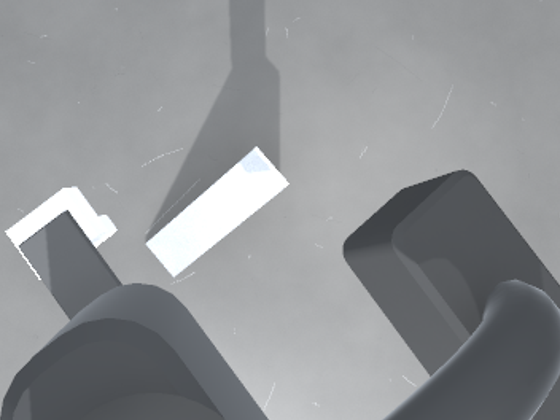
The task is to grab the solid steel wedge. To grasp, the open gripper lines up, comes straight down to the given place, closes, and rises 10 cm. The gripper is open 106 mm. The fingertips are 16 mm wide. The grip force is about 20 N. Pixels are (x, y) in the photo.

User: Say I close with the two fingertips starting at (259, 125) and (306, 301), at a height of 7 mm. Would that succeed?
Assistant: Yes.
